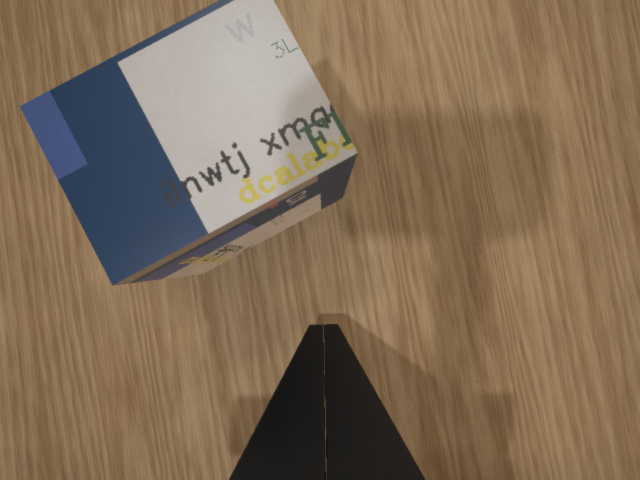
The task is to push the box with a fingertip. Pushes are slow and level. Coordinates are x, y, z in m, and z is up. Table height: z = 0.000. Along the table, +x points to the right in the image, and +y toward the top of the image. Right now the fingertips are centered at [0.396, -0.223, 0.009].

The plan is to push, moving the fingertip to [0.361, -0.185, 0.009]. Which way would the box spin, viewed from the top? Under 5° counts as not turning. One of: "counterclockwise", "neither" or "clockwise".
clockwise
